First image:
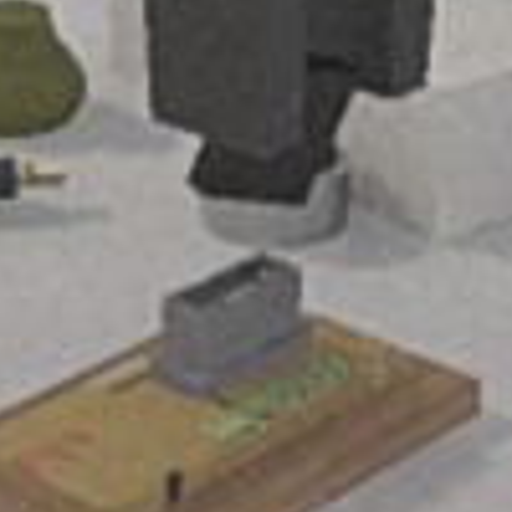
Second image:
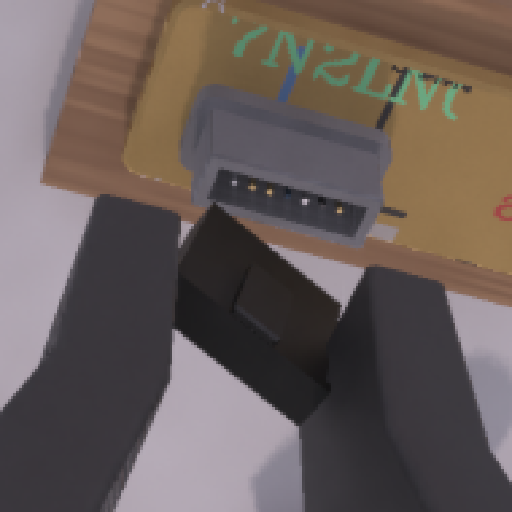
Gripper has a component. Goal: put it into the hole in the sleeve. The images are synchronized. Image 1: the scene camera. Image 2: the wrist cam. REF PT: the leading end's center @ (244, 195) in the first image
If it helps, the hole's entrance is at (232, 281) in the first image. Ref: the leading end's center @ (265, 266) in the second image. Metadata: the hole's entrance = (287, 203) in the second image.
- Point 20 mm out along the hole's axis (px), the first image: (234, 165)
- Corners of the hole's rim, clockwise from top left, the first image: (175, 297), (261, 255), (287, 265), (201, 308)
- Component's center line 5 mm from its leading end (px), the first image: (256, 168)
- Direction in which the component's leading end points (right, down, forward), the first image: [-0.34, 0.84, 0.42]
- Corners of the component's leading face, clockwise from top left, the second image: (214, 200), (342, 303), (316, 331), (189, 229)
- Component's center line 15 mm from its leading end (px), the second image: (248, 314)
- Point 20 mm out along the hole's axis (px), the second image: (292, 304)
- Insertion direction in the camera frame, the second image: [0.00, -0.58, 0.81]
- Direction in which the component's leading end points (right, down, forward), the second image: [0.15, -0.29, 0.95]
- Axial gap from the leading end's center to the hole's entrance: 14 mm
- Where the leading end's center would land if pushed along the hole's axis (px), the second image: (264, 200)
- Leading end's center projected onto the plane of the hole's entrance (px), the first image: (242, 274)

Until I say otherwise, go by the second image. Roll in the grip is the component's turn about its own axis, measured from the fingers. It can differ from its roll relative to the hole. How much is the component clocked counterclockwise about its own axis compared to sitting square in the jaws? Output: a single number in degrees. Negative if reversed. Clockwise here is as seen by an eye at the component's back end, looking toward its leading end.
-20

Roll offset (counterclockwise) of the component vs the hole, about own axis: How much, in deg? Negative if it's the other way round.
-18

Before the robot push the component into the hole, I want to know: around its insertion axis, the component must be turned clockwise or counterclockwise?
Counterclockwise

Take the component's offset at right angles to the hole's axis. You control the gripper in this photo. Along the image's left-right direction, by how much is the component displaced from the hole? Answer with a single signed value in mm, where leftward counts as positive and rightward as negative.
+3 mm

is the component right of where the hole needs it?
no

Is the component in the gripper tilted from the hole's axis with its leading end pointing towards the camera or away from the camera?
Away

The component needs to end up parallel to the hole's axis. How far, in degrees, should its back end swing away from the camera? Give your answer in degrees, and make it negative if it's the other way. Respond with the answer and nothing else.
19

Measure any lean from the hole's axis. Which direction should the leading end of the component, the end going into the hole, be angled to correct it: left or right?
left

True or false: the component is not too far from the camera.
True

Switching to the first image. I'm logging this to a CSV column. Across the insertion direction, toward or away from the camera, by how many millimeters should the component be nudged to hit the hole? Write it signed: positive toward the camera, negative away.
3

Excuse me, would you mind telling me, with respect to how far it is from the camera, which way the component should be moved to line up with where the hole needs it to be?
Nearer the camera
